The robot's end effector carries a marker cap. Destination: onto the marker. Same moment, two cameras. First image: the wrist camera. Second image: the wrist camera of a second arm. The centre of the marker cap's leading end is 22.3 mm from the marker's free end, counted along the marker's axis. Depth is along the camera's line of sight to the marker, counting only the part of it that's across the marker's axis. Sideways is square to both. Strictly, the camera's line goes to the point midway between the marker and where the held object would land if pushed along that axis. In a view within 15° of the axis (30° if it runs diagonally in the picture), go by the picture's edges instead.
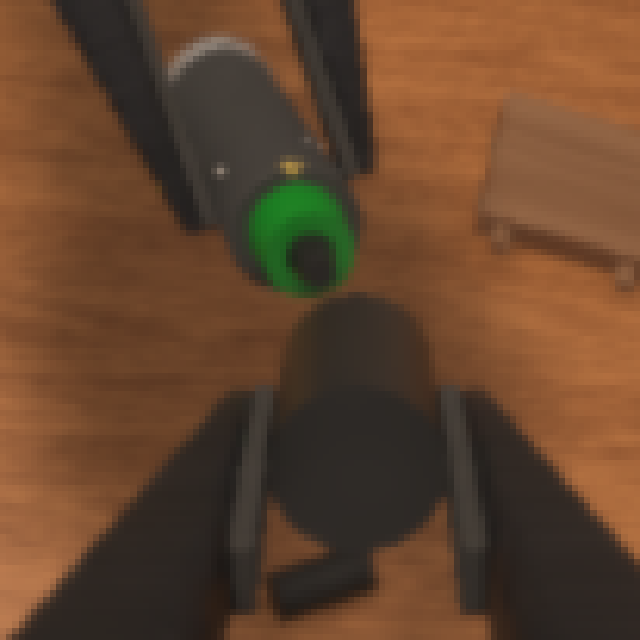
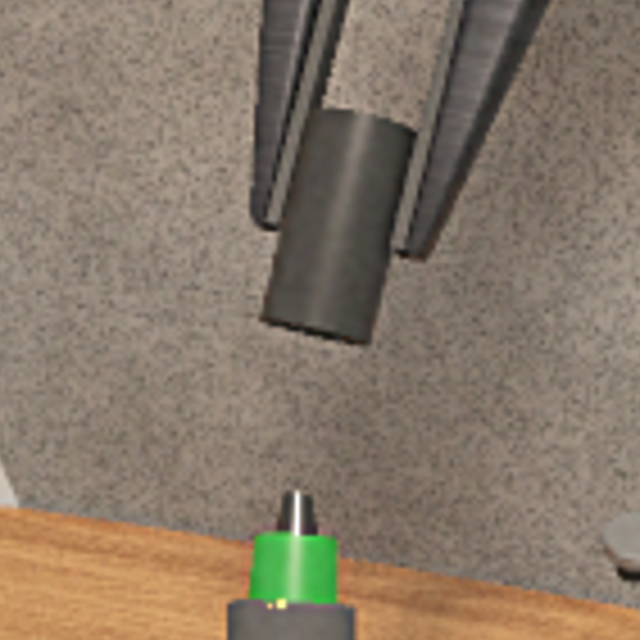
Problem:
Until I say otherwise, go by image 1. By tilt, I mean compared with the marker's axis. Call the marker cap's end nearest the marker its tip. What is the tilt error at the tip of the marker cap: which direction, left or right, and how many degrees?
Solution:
Right, 8°

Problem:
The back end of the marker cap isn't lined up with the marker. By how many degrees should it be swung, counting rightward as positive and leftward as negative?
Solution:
+8°

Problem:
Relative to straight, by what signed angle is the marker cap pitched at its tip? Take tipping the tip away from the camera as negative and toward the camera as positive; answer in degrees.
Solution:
-13°

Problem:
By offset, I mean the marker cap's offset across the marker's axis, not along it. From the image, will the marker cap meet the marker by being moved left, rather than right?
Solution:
No

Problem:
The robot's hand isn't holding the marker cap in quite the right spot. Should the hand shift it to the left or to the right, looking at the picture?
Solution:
It should shift it to the right.

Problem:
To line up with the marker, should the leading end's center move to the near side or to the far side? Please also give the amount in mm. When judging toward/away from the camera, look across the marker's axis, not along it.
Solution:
near side, 0.6 mm
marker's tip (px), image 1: (320, 273)
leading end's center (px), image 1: (357, 364)
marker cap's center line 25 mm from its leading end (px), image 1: (357, 451)
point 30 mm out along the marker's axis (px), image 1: (384, 386)
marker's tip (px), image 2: (297, 494)
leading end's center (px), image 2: (314, 333)
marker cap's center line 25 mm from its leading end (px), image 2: (356, 159)
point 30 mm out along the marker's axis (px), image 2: (308, 277)
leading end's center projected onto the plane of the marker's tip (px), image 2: (306, 495)
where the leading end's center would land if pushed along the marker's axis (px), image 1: (313, 283)
